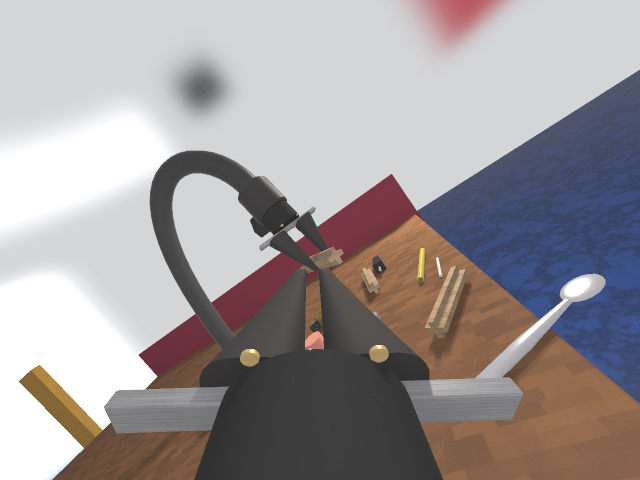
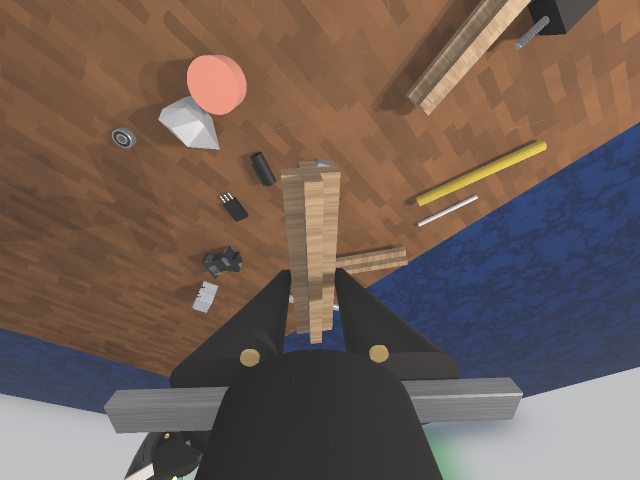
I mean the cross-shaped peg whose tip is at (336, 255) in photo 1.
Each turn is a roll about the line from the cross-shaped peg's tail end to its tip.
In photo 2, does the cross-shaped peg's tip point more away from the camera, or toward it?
Away
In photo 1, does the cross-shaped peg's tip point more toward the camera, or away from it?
Toward
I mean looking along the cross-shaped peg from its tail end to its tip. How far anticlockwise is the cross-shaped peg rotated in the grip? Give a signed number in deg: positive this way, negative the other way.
6
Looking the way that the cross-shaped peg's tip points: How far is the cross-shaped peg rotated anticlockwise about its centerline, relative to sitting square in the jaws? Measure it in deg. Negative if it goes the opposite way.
6
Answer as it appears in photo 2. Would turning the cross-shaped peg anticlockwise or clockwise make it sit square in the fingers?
Clockwise
